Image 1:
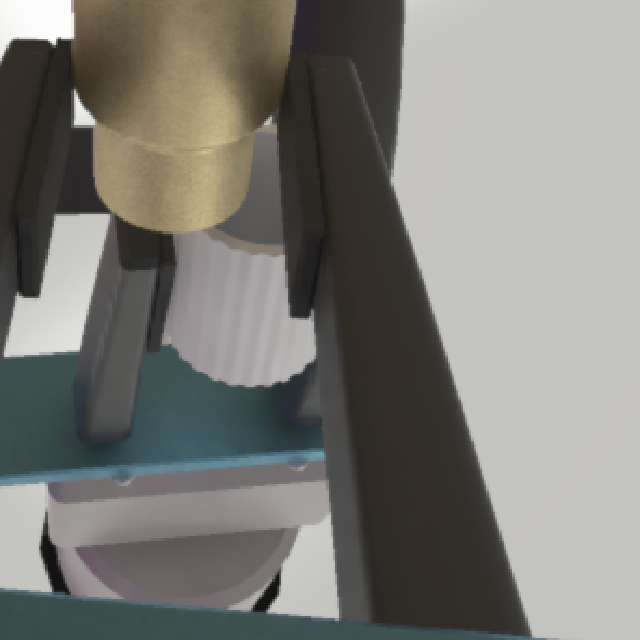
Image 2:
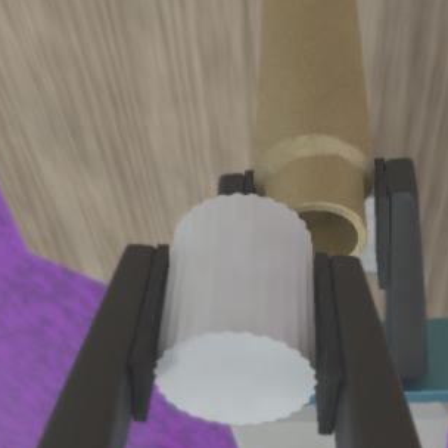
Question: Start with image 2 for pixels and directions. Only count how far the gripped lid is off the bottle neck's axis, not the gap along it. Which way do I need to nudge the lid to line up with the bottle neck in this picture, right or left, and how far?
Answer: Right, 13.7 mm

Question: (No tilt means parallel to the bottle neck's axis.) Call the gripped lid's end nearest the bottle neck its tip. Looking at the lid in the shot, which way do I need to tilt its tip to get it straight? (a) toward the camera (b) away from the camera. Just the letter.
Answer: a

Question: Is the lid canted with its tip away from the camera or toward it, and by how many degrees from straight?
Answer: Tip away from the camera, 3°

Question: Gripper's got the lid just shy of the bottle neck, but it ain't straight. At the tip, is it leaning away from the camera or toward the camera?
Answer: Away

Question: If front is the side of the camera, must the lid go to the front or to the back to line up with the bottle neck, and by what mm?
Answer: To the back, 5.9 mm.

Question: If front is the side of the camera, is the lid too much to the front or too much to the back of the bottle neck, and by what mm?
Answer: Too much to the front, 5.9 mm.

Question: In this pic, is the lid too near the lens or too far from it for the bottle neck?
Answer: Too near
